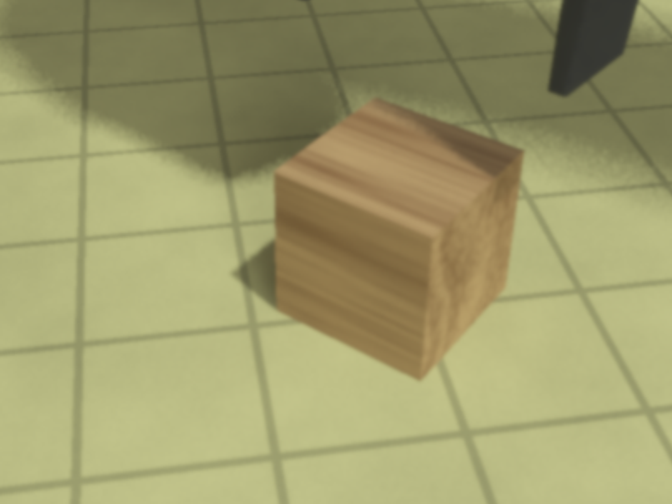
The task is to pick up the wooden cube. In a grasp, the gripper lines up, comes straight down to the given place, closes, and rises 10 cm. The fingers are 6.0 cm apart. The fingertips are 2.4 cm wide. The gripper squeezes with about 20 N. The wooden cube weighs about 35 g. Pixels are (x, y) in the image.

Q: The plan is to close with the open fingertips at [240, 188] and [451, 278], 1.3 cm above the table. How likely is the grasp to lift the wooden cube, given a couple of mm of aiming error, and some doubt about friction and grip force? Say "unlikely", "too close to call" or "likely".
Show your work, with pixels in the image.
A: Way in: a finger hits the wooden cube at [436, 211].
Answer: unlikely
